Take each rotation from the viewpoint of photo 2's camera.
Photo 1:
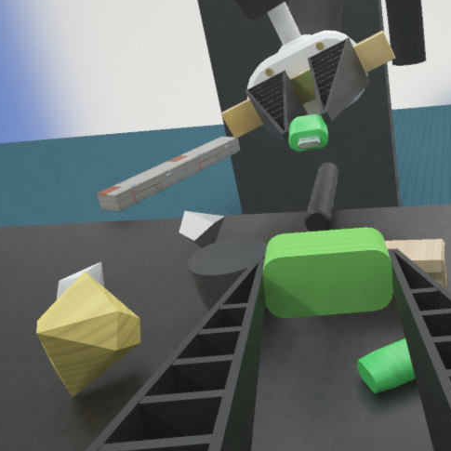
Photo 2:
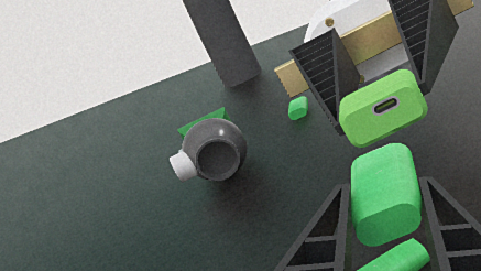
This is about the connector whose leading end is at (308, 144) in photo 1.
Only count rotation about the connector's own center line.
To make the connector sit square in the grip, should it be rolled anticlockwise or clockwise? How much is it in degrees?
Clockwise, 18 degrees
